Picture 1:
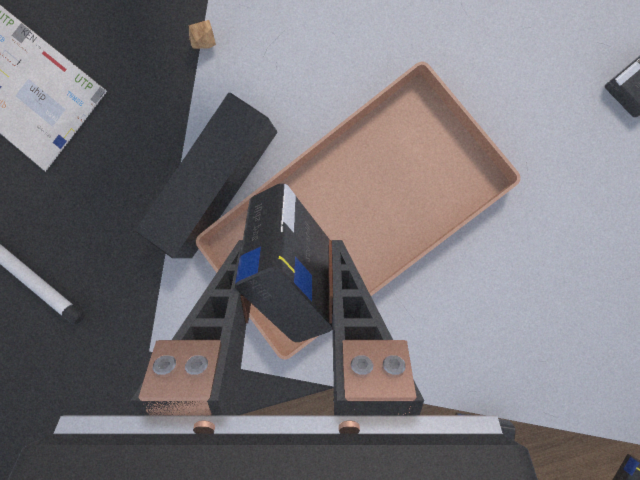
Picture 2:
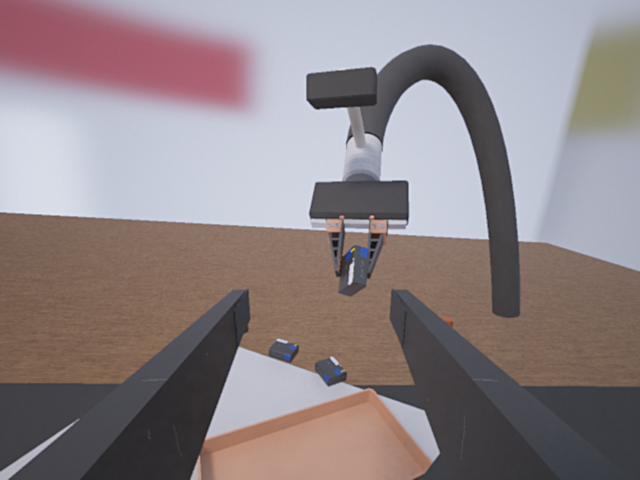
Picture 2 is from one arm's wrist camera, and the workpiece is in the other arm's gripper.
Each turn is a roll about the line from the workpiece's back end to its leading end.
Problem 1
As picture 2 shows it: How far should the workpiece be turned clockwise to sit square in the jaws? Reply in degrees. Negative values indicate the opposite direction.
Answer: -30

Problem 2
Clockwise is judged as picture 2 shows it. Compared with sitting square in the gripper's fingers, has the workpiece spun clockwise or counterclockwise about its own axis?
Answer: clockwise
